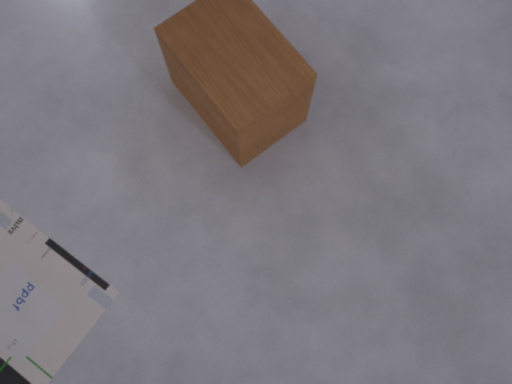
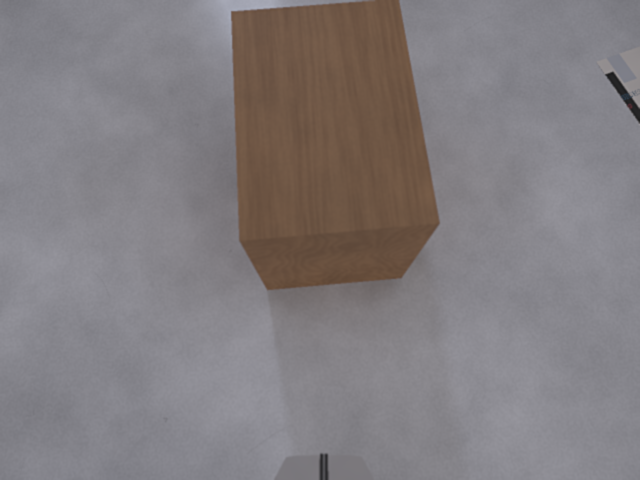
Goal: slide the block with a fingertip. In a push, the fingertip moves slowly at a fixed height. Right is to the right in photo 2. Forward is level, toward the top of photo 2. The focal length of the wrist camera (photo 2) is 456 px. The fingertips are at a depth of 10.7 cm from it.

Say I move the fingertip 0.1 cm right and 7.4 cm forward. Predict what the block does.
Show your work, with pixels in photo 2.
The push goes from (323, 462) to (328, 176).
In photo 2, it goes mostly up.
The center of mass is at (325, 160). Projected to the push's height, it's at (326, 136).
The push's line passes through the center of mass.
Pushing up, through the center of mass, slides it with almost no turn.
Answer: It slides along with almost no turn.
